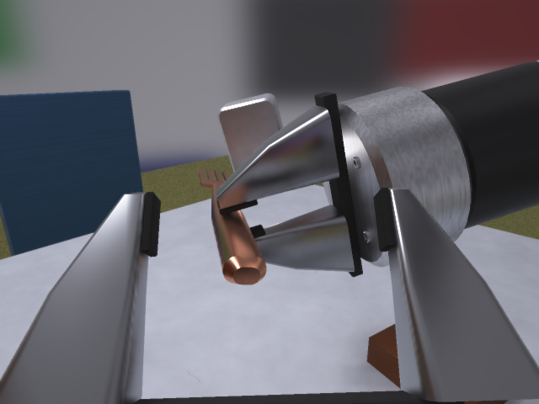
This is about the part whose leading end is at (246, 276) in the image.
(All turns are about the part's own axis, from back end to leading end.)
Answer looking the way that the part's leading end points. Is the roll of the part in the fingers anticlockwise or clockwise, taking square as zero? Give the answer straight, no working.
Anticlockwise
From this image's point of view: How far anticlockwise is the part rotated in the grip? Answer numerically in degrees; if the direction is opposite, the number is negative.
-24
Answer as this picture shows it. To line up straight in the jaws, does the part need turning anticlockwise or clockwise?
Anticlockwise
